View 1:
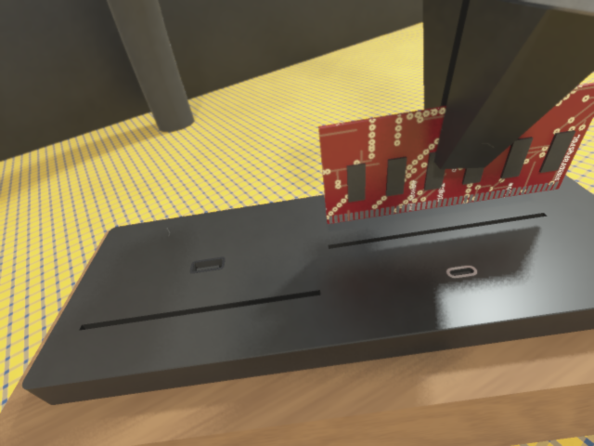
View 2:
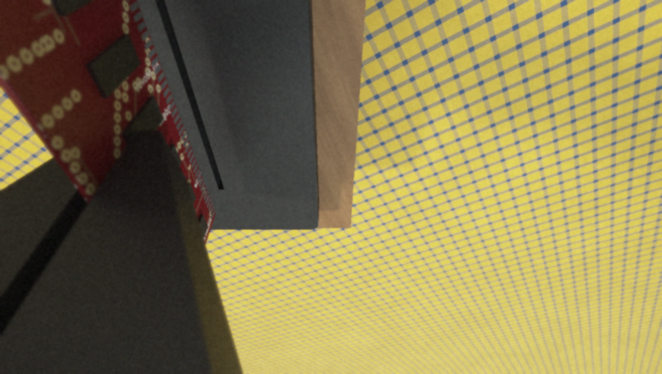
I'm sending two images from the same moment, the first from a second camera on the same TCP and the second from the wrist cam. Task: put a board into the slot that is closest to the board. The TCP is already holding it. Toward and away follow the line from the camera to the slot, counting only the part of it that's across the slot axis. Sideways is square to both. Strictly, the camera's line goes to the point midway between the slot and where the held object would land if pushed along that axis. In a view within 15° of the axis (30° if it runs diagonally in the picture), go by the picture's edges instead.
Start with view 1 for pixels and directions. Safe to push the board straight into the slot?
Yes. It's lined up and straight, so push it straight in.
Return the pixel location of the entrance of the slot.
(435,230)
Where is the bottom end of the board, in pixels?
(441,205)
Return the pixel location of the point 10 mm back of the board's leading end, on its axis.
(445,184)
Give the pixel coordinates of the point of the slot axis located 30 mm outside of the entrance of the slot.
(448,168)
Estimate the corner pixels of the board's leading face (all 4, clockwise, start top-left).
(332,221), (549,188), (552,190), (333,223)
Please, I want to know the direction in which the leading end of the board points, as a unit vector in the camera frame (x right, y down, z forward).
[0.13, 0.76, 0.64]
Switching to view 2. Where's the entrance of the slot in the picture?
(186,83)
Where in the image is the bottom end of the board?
(173,105)
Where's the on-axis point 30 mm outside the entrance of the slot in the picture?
(147,143)
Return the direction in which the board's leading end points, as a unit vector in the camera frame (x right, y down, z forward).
[0.00, -0.70, 0.72]
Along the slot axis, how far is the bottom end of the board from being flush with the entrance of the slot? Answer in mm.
13 mm
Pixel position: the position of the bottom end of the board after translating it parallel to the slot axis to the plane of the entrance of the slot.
(187,83)
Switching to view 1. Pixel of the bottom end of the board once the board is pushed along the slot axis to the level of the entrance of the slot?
(436,230)
